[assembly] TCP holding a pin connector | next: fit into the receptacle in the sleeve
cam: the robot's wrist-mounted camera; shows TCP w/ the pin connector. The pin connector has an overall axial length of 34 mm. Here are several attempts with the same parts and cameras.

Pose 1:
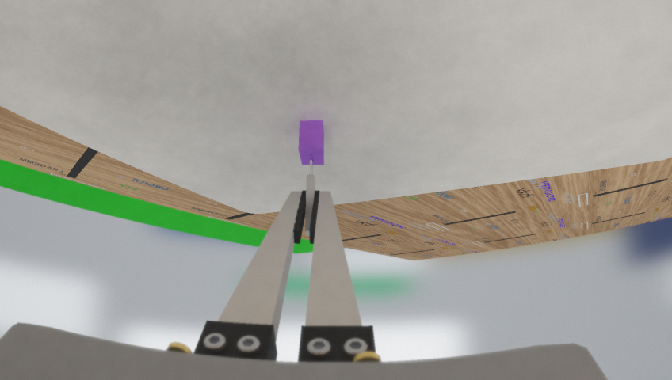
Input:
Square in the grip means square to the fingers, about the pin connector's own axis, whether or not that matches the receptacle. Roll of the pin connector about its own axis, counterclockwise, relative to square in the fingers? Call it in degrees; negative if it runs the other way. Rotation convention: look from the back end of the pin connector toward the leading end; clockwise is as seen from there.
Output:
0

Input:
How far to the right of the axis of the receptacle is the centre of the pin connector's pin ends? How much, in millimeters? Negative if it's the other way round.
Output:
0

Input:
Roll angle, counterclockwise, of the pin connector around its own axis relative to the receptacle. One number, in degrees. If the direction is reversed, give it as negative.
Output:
0

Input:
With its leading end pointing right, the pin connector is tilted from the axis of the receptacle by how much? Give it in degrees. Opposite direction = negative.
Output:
0

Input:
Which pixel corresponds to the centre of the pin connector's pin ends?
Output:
(311, 163)

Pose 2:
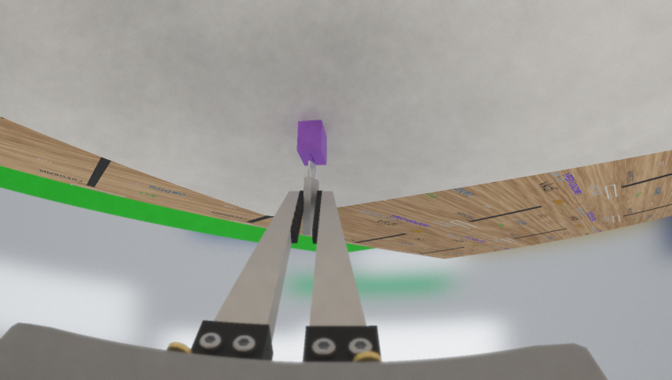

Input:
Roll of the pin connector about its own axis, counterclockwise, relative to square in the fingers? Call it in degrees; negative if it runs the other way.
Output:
15

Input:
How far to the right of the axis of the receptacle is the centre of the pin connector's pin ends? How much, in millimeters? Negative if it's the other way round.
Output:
0

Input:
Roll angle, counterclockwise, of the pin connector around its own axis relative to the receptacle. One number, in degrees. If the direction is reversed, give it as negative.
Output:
9

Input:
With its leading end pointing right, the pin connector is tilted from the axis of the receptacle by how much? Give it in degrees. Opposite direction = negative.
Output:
0

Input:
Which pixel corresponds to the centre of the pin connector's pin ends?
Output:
(312, 162)

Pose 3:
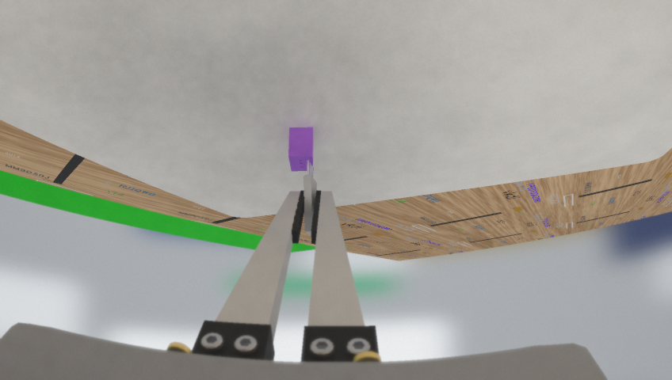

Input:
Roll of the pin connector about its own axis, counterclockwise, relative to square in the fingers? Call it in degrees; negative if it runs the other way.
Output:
11

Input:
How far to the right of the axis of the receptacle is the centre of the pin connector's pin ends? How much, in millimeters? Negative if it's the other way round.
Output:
4

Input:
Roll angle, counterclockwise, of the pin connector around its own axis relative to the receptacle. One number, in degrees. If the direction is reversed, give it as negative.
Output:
13

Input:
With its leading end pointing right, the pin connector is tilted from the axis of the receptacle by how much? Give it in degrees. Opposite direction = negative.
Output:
-1

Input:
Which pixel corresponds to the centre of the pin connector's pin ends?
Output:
(310, 163)

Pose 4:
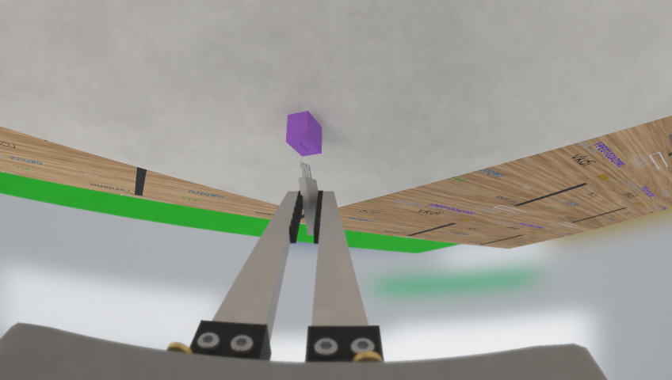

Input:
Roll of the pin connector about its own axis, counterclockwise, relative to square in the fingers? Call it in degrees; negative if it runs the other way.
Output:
25

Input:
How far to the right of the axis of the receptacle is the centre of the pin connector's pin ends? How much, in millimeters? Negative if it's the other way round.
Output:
0

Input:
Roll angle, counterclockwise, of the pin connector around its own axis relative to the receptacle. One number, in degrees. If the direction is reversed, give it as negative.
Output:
6

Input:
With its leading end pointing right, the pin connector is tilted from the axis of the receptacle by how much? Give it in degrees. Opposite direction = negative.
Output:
-11

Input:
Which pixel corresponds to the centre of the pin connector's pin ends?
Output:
(304, 163)

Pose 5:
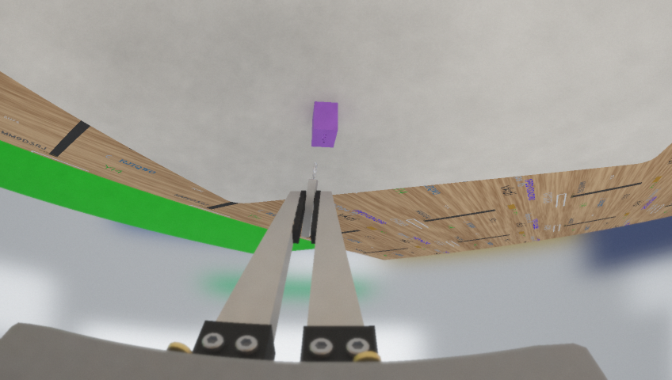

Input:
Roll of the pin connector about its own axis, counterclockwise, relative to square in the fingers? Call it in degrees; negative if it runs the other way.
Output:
1

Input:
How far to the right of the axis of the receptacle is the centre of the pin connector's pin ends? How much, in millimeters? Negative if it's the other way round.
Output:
-4

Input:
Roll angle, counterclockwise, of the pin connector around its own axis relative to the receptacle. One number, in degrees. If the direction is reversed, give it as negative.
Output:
7

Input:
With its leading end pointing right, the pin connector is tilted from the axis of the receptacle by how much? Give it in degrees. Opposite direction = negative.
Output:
7

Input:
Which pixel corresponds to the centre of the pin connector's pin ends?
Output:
(315, 163)

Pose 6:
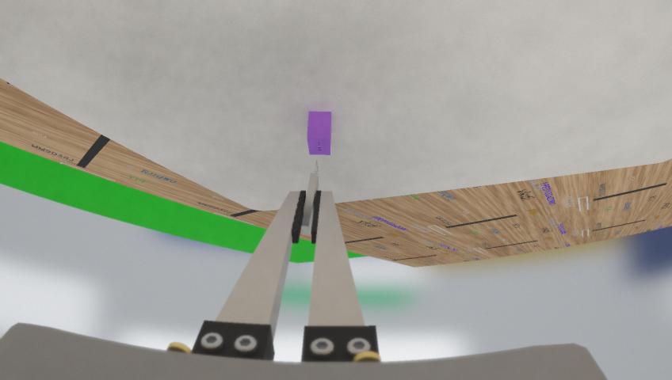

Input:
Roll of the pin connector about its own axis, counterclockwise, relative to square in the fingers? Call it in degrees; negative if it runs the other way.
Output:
-1

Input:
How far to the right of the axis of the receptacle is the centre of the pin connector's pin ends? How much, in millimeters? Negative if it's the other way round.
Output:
0

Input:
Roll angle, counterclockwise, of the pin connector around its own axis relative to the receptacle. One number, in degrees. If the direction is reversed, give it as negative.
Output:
0

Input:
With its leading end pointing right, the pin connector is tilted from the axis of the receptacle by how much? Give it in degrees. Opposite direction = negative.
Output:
7

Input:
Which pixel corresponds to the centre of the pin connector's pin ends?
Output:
(317, 165)

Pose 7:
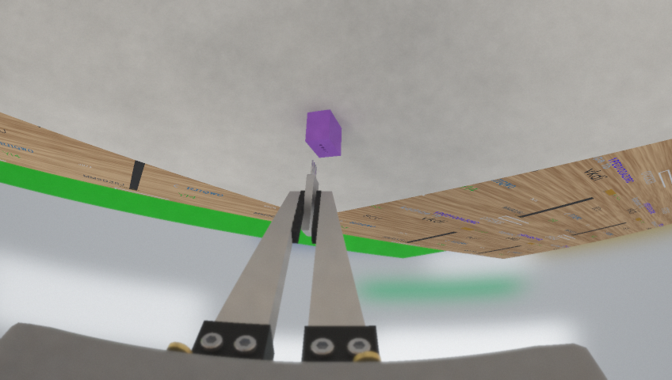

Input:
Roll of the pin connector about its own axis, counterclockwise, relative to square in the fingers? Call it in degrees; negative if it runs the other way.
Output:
8

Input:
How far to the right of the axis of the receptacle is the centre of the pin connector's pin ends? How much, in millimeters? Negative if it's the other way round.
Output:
-4

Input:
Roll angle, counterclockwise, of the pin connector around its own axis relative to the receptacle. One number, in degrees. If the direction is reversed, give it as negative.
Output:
-9

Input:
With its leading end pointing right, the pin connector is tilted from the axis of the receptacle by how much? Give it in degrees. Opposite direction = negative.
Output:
2

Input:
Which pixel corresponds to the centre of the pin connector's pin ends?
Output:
(314, 163)

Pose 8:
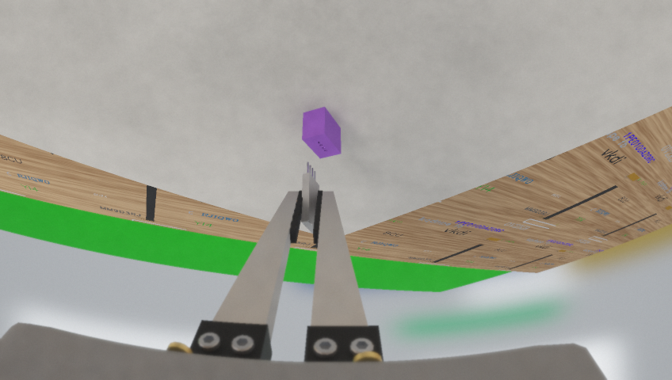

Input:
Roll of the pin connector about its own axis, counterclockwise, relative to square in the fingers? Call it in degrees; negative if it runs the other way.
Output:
22

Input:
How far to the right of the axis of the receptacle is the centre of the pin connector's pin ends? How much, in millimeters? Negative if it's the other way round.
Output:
-5

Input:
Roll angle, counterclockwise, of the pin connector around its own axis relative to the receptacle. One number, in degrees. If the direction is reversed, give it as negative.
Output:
-1

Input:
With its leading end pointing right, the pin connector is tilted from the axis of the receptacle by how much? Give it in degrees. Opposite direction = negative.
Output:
0

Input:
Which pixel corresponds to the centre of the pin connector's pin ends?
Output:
(311, 167)
